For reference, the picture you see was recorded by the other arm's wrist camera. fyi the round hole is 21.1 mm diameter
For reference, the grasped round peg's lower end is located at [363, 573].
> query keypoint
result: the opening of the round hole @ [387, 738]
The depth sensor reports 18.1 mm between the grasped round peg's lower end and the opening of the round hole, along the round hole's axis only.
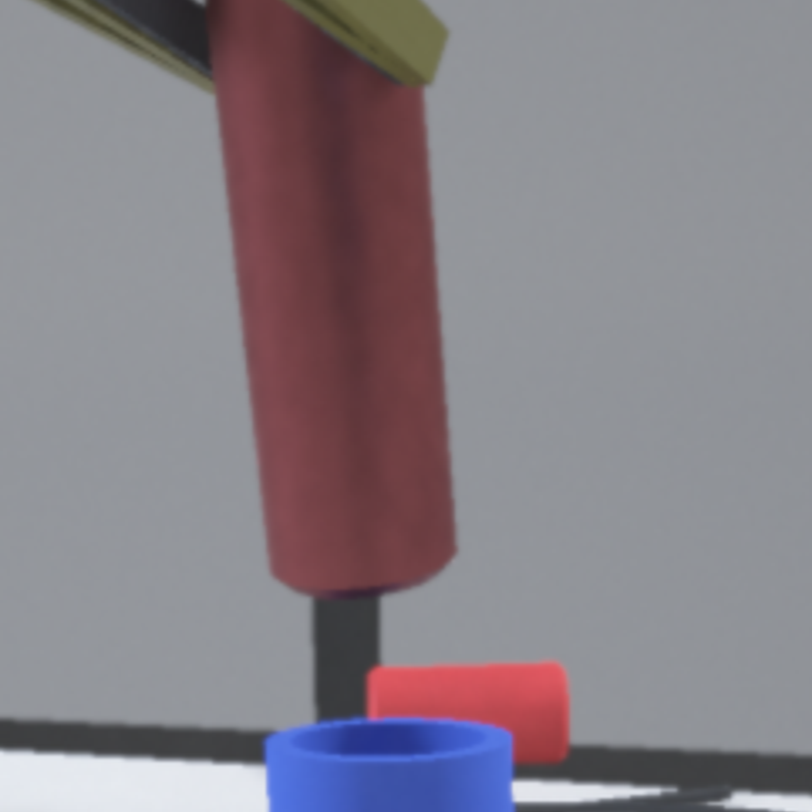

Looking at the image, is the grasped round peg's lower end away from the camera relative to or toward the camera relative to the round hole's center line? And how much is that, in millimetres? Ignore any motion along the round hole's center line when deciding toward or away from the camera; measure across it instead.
toward, 2.4 mm

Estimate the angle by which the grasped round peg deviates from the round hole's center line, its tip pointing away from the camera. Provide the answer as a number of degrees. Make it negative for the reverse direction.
13

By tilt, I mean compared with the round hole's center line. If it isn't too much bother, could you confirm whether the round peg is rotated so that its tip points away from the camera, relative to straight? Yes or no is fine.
Yes

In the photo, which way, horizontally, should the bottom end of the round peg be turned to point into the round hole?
Left

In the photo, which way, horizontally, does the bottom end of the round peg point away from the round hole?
Right
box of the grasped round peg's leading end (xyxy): [286, 549, 441, 599]
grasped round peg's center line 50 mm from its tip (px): [317, 70]
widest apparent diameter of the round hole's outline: 197 px
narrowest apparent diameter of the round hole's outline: 34 px
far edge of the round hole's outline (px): [386, 722]
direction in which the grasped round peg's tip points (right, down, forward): [0.15, 0.91, 0.38]
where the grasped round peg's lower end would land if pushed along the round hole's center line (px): [367, 742]
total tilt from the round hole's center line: 13°
